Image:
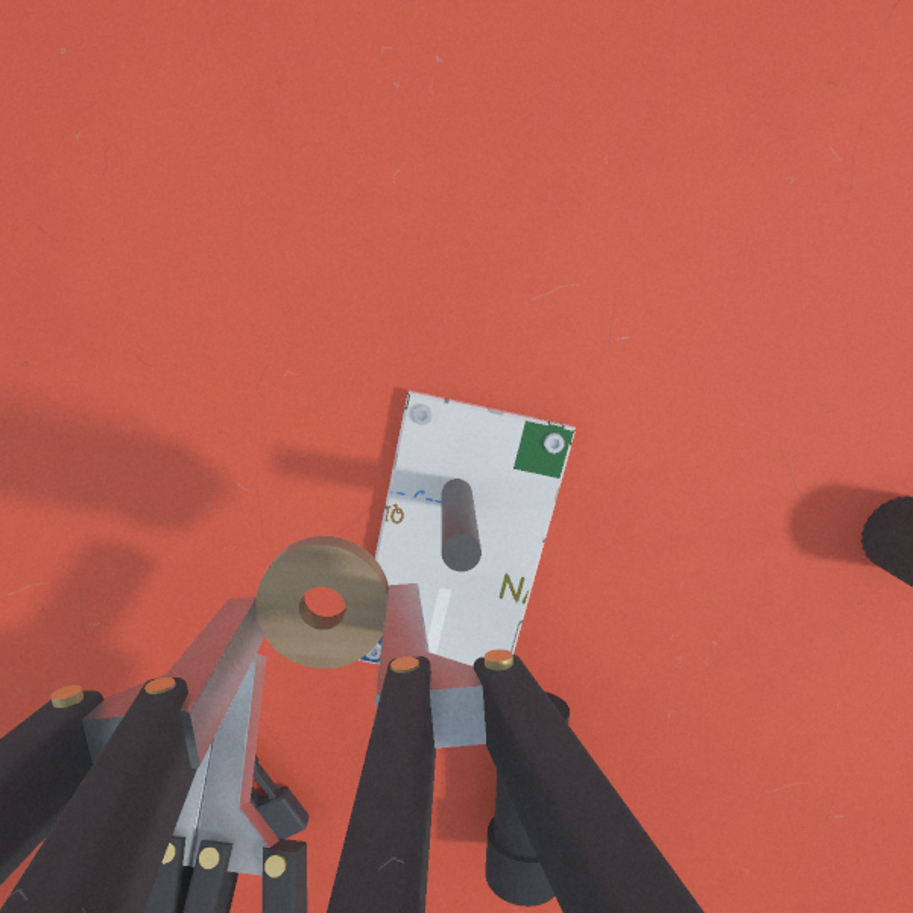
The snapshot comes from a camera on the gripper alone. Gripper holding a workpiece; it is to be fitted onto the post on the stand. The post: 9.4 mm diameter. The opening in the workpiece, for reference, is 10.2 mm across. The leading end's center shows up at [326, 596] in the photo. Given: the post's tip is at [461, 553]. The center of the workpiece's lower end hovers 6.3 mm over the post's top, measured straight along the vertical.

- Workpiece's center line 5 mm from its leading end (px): [323, 604]
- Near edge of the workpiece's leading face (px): [335, 536]
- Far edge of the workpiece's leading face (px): [318, 653]
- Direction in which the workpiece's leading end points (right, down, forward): [-0.02, -0.28, 0.96]
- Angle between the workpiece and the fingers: 0.0°
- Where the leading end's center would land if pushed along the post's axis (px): [330, 585]
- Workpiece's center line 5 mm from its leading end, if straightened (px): [323, 605]
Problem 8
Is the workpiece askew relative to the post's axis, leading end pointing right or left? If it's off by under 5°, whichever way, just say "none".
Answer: none
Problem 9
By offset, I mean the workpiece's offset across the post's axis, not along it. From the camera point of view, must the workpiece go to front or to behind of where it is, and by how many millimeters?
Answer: To front, 13.8 mm
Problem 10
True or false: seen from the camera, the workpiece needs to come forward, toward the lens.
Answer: True
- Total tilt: 2.8°
